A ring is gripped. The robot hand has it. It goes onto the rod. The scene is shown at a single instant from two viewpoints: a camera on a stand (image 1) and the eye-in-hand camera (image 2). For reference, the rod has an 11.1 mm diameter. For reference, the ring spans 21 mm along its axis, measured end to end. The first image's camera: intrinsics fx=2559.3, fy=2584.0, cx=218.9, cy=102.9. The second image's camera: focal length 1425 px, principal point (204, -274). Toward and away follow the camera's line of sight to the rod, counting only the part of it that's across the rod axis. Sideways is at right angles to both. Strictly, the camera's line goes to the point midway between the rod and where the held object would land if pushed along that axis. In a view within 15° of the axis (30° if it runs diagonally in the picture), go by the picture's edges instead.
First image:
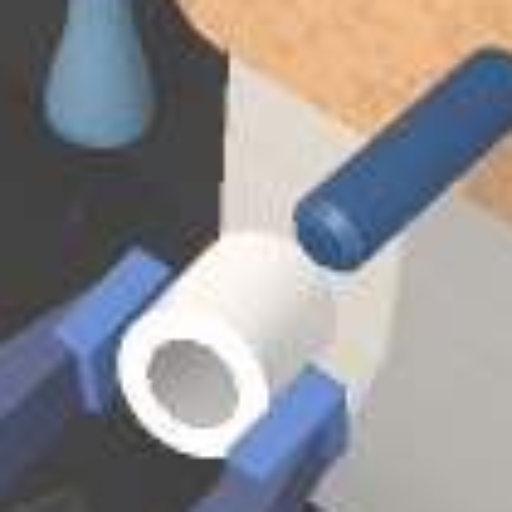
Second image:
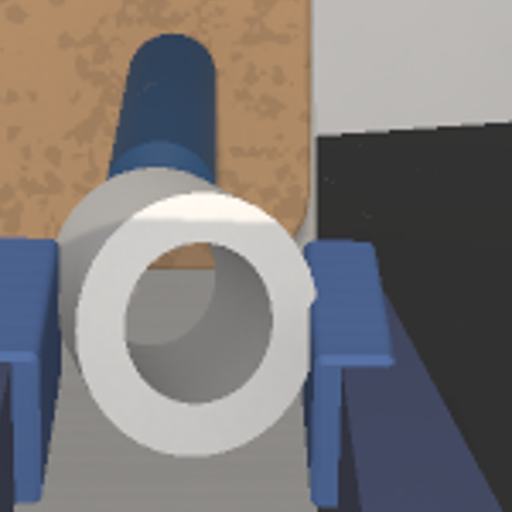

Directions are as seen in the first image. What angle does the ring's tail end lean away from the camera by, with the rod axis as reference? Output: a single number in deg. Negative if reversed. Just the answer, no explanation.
-20
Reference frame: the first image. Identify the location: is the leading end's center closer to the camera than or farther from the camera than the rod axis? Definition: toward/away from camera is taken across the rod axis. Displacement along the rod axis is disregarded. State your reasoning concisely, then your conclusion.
The first image: leading end at (266, 302), rod at (319, 243)
The second image: leading end at (152, 276), rod at (159, 203)
Let g be the gap along the axis, d the offset away from the first image's camera, and s the offset downward in the first image
s ≈ 1.1 mm
In the first image it looks 9.6 mm out along the axis: 0.83 g + 0.56 d = 9.6
In the second image it looks 6.3 mm out along the axis: 0.39 g + 0.86 d + 0.34 s = 6.3
Solving: g = 10.0 mm, d = 2.4 mm
Answer: farther
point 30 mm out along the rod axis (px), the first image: (158, 384)
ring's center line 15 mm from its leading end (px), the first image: (213, 361)
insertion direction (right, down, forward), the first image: [0.65, -0.51, 0.57]
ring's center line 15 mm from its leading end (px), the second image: (185, 308)
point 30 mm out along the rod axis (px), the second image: (142, 363)
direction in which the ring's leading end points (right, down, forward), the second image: [-0.21, 0.20, 0.96]
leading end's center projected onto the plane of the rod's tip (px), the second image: (157, 229)
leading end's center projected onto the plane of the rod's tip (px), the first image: (317, 257)
